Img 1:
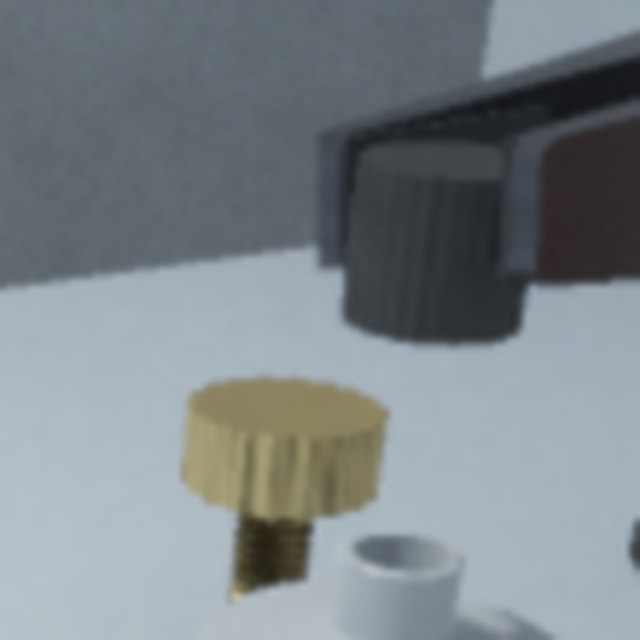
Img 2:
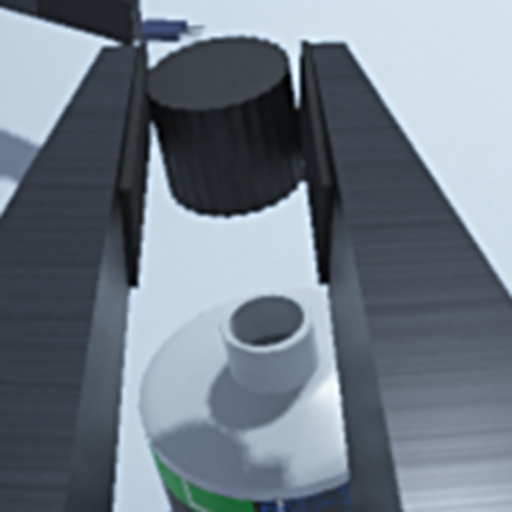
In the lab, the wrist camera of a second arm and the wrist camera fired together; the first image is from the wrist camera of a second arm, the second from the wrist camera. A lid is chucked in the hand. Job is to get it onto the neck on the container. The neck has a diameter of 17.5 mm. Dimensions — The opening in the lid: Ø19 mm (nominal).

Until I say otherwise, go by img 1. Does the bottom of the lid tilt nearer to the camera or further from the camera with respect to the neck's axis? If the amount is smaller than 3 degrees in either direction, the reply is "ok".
ok

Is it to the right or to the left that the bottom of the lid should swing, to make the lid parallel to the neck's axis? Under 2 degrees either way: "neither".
neither

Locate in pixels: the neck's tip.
[402, 552]

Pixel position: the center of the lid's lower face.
[430, 321]

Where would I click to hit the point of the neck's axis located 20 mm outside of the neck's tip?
[422, 416]

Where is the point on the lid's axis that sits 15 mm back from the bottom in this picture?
[446, 207]

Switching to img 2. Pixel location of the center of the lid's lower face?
[237, 175]

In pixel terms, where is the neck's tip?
[266, 320]

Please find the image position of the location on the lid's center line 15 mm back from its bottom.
[222, 101]

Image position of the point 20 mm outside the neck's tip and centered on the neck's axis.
[249, 239]

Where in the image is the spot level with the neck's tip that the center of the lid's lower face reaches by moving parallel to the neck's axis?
[267, 317]

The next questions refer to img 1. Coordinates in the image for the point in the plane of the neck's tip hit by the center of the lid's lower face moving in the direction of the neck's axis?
[397, 553]
